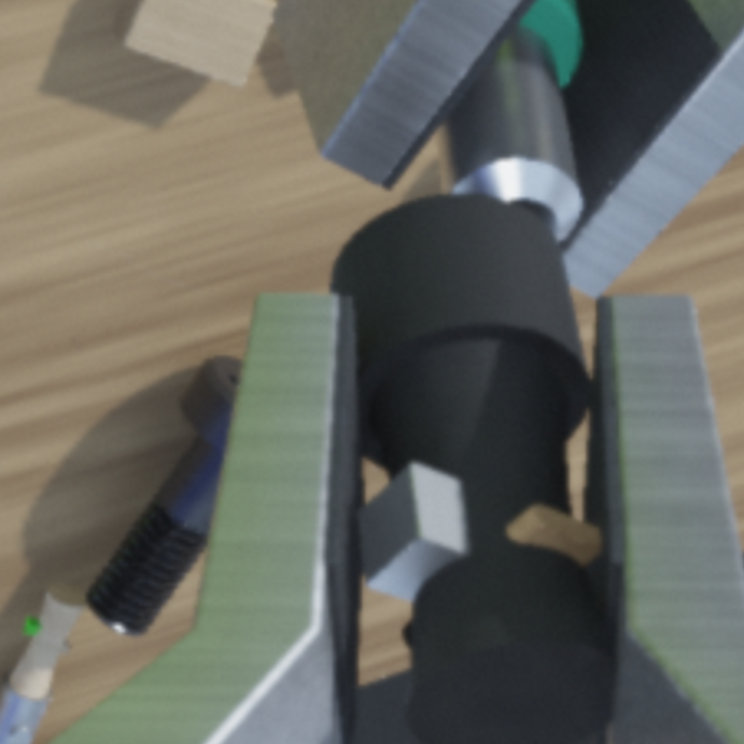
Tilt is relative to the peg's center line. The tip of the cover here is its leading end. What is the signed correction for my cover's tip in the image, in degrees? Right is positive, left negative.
2°
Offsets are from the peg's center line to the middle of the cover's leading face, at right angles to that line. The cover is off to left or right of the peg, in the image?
Left
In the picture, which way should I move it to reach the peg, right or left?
right
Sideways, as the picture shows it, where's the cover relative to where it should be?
Too far left
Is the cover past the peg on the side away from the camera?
Yes
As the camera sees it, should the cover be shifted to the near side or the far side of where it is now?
the near side
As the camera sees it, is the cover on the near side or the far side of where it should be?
the far side
